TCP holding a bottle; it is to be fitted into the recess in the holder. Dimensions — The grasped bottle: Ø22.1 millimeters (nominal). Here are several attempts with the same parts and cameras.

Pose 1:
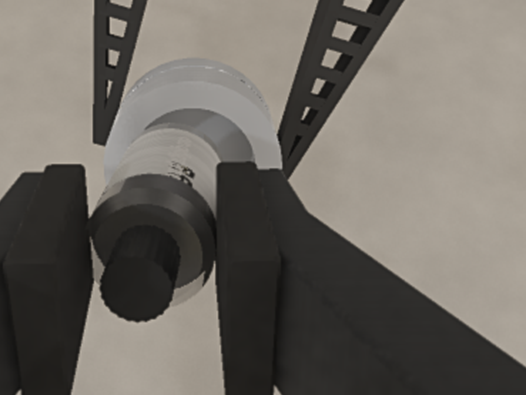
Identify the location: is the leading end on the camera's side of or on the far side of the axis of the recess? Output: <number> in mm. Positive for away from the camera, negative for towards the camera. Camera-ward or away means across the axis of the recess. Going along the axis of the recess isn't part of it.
-2
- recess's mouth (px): (192, 169)
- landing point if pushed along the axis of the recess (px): (175, 157)
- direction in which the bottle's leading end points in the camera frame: [0.10, -0.41, 0.91]
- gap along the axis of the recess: 8 mm

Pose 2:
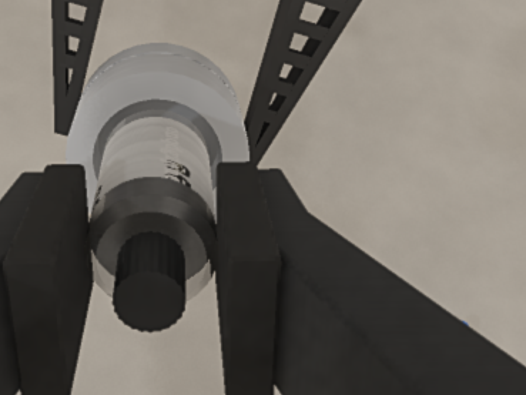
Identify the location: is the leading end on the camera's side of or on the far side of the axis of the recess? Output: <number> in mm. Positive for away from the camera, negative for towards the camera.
-3
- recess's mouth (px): (157, 161)
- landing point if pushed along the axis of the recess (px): (156, 149)
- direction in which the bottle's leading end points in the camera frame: [0.00, -0.50, 0.87]
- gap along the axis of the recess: 4 mm

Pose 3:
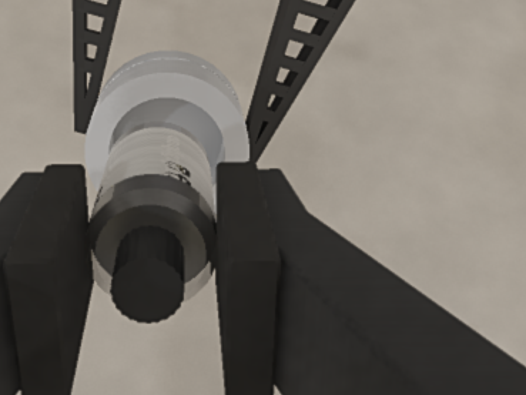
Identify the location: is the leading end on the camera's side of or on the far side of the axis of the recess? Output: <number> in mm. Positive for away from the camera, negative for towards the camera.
-5
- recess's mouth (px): (167, 154)
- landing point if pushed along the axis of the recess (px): (160, 135)
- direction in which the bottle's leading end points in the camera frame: [0.01, -0.42, 0.91]
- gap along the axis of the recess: 22 mm

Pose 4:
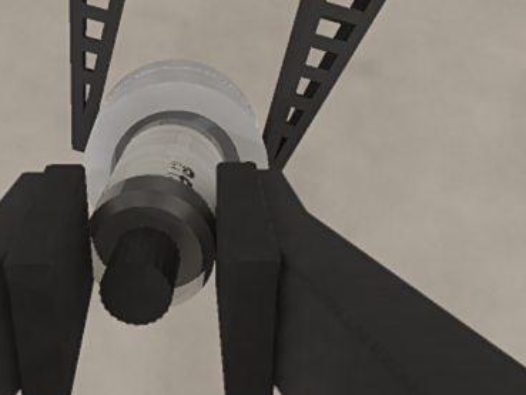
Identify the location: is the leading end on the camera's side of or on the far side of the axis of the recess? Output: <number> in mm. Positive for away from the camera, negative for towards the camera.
-2
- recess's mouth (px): (175, 174)
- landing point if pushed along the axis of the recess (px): (175, 163)
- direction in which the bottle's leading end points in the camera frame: [0.11, -0.43, 0.89]
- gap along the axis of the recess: 2 mm

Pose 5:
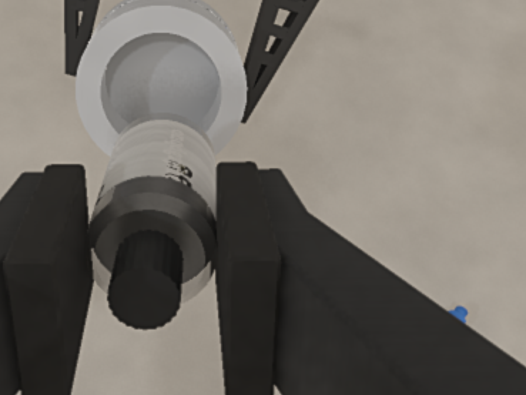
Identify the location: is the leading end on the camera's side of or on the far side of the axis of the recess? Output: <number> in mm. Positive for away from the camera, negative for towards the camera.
8
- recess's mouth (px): (161, 94)
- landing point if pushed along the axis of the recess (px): (165, 126)
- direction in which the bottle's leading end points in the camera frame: [0.05, -0.47, 0.88]
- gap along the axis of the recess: 22 mm

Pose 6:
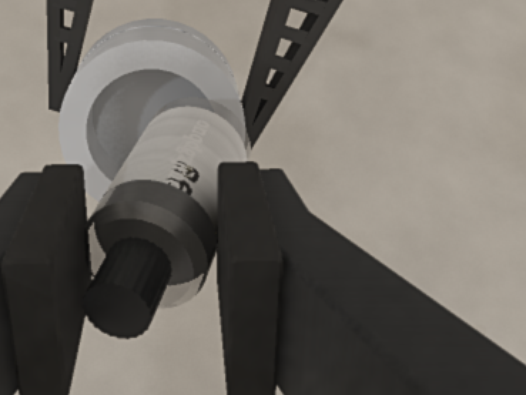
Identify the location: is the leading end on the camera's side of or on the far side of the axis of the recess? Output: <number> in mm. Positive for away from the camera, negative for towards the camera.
0
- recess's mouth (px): (152, 134)
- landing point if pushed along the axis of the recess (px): (199, 133)
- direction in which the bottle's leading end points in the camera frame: [0.26, -0.57, 0.78]
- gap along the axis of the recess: 5 mm

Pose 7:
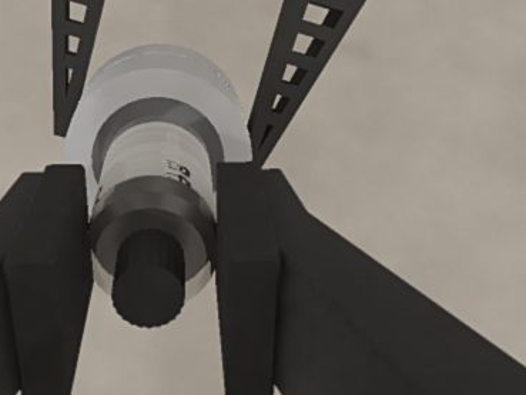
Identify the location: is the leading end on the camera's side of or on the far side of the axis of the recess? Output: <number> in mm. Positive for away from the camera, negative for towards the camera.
0
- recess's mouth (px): (157, 161)
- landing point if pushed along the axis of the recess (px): (157, 161)
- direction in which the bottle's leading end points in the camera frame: [0.01, -0.46, 0.89]
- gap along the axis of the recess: 0 mm
